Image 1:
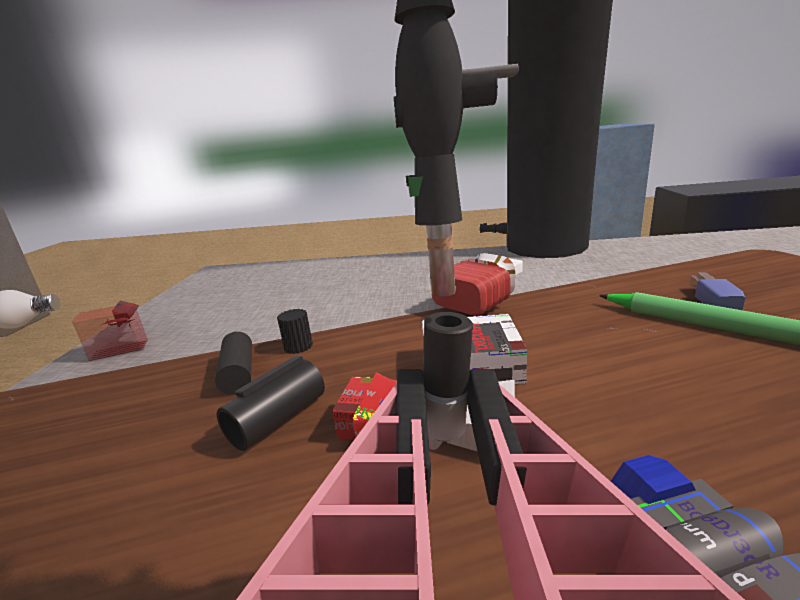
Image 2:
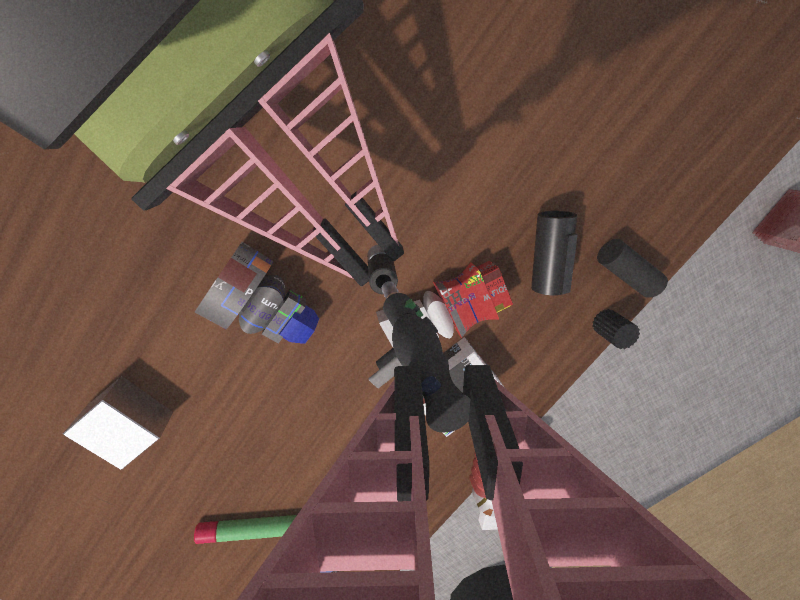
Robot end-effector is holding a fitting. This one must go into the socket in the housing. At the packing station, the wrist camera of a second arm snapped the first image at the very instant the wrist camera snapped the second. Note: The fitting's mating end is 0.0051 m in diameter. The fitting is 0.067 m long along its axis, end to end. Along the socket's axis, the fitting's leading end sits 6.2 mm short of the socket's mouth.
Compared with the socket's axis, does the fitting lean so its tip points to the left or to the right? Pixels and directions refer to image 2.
Left
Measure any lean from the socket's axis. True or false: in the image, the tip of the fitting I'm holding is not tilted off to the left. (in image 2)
False
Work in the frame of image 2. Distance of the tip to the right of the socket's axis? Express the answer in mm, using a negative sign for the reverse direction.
1.4
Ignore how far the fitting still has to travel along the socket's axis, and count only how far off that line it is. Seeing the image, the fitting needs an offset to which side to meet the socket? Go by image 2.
The left
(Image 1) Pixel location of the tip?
(443, 293)
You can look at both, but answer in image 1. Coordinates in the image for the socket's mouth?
(448, 321)
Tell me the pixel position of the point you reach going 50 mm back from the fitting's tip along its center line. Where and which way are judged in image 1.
(424, 18)
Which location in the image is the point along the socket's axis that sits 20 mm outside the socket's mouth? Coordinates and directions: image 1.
(452, 228)
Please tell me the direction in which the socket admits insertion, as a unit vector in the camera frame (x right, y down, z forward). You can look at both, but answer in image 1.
[0.00, 0.92, 0.38]
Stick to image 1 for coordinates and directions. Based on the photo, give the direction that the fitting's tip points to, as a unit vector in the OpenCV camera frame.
[0.10, 0.95, 0.31]
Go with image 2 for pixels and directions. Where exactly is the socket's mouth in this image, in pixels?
(383, 281)
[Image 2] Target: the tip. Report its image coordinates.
(388, 287)
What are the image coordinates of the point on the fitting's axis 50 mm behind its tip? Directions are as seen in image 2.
(427, 368)
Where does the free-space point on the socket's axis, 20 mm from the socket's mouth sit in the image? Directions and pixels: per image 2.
(387, 306)
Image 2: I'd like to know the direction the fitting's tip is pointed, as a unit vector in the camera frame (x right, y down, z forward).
[-0.22, -0.42, 0.88]
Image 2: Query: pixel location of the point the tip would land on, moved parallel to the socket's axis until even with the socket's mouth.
(387, 280)
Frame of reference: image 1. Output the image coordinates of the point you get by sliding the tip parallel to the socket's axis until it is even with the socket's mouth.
(442, 319)
